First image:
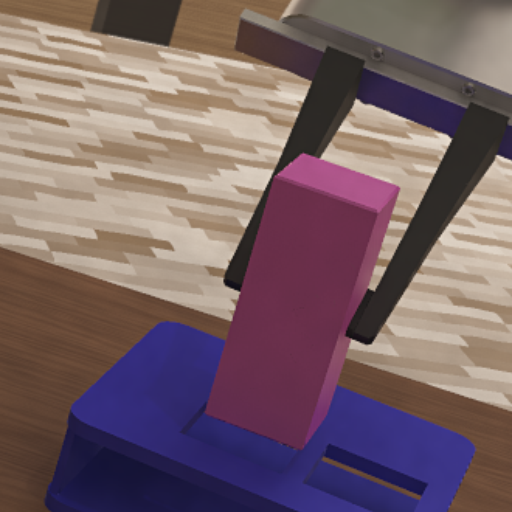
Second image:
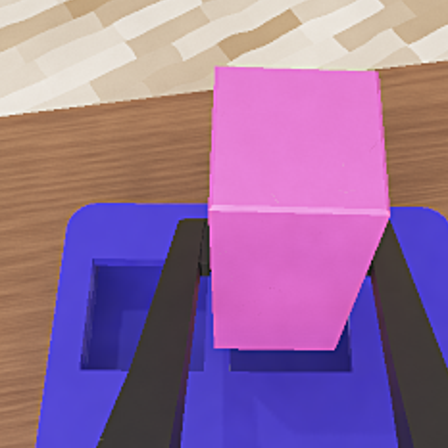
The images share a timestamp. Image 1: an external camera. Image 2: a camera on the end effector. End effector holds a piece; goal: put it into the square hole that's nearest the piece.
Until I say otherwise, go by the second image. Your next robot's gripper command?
Move the piece 5.3 mm to the right and 1.7 mm nearer to the camera. Then guide it straight in.
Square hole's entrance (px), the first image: (245, 433)
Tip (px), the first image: (266, 416)
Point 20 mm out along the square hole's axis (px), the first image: (262, 381)
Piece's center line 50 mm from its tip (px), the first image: (308, 278)
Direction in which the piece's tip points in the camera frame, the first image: [-0.24, 0.87, 0.42]
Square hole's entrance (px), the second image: (290, 314)
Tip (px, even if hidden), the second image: (274, 294)
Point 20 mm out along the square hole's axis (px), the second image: (293, 288)
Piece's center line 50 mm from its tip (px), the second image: (286, 215)
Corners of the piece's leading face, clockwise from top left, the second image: (221, 244), (327, 246), (330, 348), (217, 346)
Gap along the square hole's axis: 9.8 mm
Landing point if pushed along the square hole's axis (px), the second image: (273, 307)
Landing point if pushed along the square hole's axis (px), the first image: (257, 442)
